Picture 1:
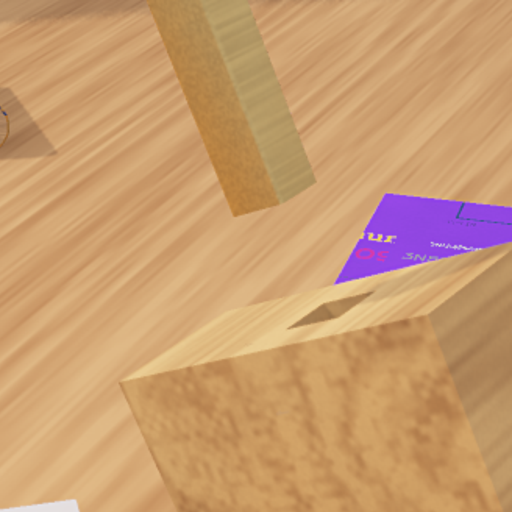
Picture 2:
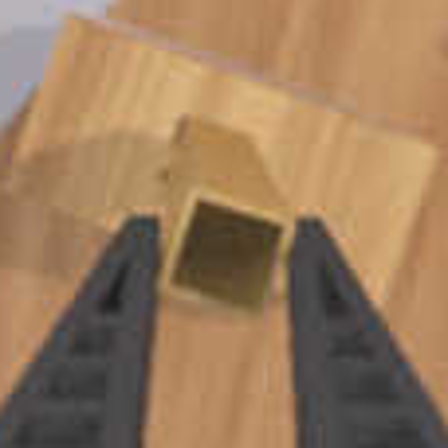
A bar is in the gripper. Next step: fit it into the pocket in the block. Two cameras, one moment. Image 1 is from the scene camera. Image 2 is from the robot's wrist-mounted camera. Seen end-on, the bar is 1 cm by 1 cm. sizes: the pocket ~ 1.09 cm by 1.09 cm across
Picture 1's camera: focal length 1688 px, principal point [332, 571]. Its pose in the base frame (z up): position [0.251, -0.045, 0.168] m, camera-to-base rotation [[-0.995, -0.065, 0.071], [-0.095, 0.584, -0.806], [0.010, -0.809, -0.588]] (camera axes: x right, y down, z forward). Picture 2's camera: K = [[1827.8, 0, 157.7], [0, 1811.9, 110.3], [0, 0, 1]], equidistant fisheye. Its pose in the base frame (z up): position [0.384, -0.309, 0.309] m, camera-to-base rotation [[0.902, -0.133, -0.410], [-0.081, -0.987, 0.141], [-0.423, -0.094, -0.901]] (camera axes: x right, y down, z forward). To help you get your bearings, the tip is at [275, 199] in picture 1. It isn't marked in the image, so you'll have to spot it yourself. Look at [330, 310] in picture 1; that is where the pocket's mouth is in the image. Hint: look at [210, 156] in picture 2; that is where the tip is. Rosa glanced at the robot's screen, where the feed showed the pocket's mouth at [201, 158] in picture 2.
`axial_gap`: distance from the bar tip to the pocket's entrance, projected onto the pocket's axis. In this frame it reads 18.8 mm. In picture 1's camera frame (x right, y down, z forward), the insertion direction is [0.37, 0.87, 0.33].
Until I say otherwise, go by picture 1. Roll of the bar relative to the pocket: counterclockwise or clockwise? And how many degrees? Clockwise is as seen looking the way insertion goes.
counterclockwise, 2°
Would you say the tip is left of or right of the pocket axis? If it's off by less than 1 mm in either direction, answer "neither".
left
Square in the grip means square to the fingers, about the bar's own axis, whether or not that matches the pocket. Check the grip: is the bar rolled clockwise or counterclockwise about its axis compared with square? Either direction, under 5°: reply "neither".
clockwise
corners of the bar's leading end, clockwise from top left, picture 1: [231, 218], [268, 195], [318, 181], [282, 203]
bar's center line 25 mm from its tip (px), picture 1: [210, 35]
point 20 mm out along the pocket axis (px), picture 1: [281, 187]
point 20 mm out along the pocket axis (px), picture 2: [204, 170]
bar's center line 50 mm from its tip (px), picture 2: [216, 191]
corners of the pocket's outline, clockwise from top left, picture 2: [180, 113], [245, 137], [222, 201], [156, 178]
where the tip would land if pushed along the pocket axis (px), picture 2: [207, 145]
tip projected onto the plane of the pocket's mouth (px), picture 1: [322, 315]
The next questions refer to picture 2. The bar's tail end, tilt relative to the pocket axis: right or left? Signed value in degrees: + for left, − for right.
1
